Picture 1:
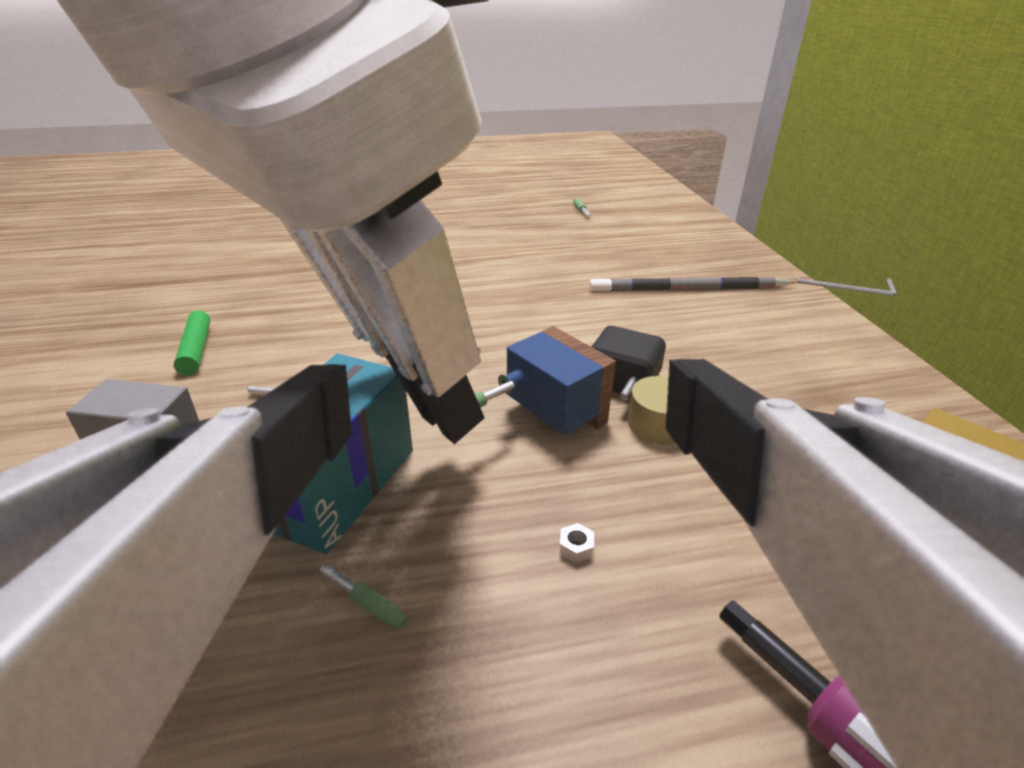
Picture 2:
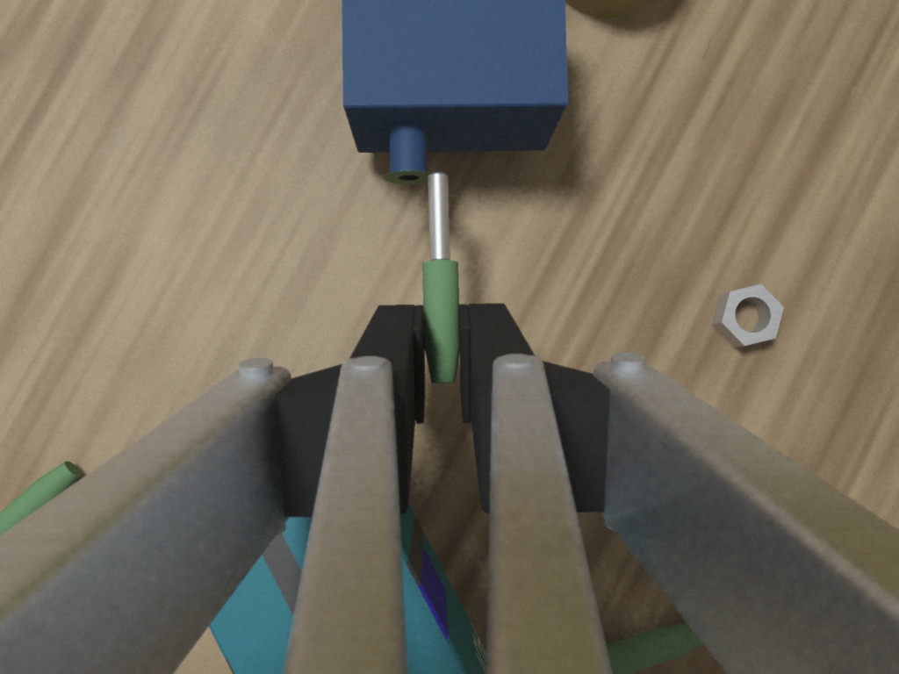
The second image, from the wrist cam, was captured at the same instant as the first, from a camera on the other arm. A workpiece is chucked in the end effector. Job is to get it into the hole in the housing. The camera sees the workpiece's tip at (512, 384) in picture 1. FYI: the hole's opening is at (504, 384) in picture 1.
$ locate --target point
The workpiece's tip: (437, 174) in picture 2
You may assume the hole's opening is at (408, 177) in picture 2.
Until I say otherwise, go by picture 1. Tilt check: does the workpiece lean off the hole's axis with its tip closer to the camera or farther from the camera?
farther
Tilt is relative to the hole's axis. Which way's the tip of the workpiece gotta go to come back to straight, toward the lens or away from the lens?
Toward
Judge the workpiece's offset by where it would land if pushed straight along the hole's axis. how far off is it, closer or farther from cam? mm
closer, 6.3 mm
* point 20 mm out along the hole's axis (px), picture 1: (471, 400)
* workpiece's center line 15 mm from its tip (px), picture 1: (487, 396)
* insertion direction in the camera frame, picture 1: [0.76, -0.37, 0.53]
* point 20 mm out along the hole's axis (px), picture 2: (410, 275)
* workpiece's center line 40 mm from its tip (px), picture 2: (443, 375)
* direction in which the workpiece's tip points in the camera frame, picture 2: [-0.03, -0.99, 0.10]
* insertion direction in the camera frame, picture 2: [-0.02, -1.00, 0.06]
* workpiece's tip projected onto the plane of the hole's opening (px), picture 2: (437, 173)
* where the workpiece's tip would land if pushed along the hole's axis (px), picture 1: (512, 384)
